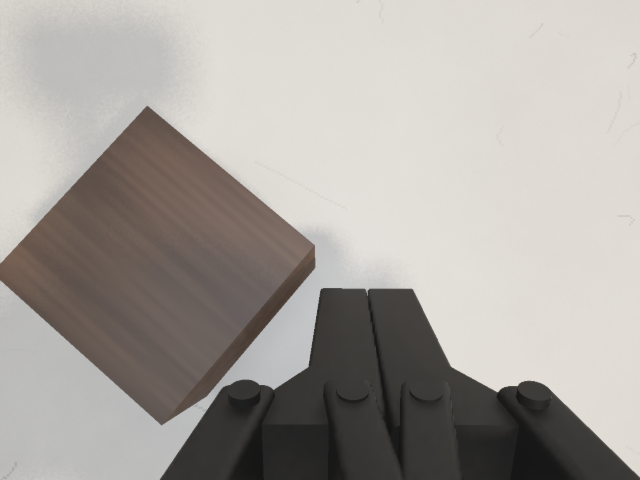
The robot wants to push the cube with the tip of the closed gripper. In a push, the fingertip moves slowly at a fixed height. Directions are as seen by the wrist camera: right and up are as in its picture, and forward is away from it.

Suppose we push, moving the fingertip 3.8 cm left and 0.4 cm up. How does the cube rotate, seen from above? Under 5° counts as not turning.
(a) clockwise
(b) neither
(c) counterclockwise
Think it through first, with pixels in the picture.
The push goes from (365, 336) to (184, 318).
In the picture, it goes mostly left.
The center of mass is at (180, 269). Projected to the push's height, it's at (161, 261).
The push's line passes below the center of mass.
Pushing left, below the center of mass, turns it clockwise.
Answer: a

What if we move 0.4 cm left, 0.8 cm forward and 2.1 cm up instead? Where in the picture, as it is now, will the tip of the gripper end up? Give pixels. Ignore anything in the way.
(344, 236)

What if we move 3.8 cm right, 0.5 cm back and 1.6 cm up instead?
(553, 260)

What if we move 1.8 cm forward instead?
(359, 323)

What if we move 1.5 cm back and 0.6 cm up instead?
(371, 319)

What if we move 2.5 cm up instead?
(365, 218)

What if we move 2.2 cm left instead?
(260, 336)
